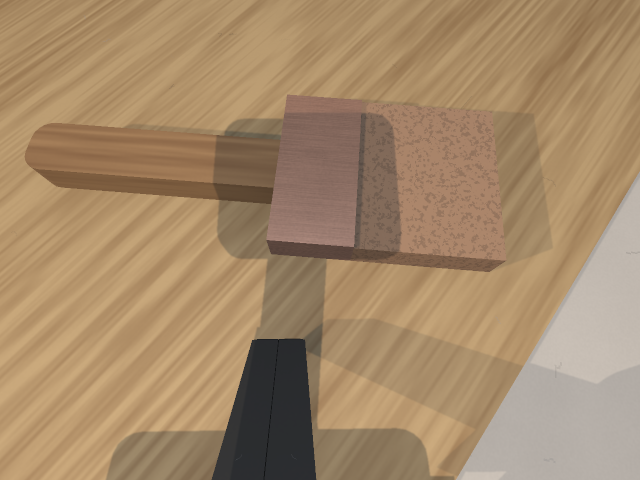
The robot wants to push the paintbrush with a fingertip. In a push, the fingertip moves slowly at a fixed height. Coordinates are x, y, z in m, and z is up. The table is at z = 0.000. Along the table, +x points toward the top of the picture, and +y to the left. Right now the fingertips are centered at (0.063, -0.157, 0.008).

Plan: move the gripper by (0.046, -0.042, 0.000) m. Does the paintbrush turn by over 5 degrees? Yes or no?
Yes
